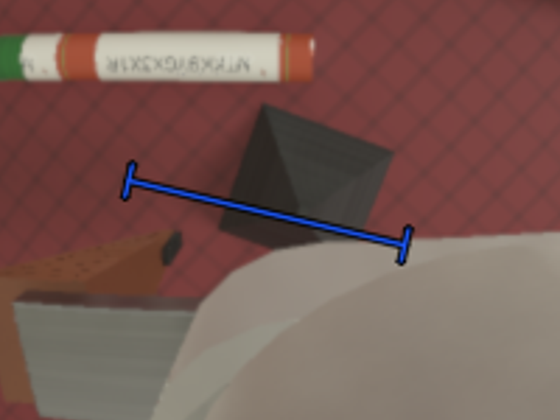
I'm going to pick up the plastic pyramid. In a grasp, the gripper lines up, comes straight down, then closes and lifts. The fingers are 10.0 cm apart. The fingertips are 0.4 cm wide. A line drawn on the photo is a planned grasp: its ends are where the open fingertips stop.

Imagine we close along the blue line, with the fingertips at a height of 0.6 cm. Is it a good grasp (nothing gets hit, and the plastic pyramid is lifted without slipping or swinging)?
No
